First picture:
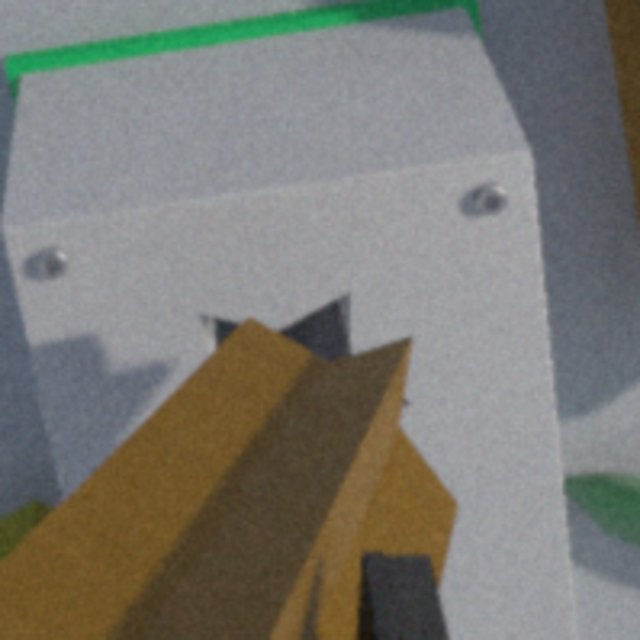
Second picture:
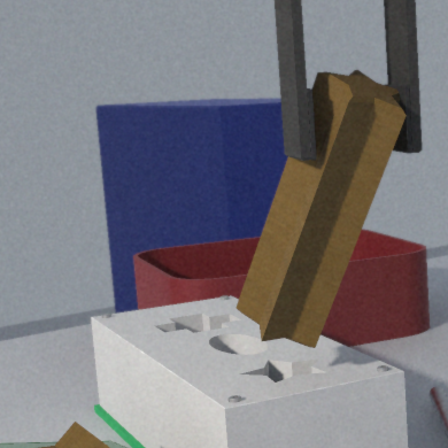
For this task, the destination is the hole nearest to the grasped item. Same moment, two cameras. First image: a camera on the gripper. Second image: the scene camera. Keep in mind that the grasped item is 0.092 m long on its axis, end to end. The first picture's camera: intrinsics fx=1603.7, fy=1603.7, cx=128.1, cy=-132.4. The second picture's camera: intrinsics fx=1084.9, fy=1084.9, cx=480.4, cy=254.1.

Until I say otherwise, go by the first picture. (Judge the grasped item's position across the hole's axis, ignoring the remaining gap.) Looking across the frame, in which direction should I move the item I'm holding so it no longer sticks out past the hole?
To the left.
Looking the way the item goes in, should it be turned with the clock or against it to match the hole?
Against it
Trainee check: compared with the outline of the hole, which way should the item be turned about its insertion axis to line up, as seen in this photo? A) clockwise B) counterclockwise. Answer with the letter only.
B
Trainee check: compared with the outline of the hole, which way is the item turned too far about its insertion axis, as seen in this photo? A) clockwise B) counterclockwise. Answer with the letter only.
A
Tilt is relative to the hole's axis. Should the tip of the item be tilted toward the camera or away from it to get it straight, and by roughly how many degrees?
Toward the camera, 27°
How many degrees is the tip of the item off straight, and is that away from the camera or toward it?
27°, away from the camera
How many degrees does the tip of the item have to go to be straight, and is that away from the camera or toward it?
27°, toward the camera
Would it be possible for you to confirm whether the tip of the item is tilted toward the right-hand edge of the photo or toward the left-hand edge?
It is tilted toward the right-hand edge.
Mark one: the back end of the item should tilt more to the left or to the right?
right
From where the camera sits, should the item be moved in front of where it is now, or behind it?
behind
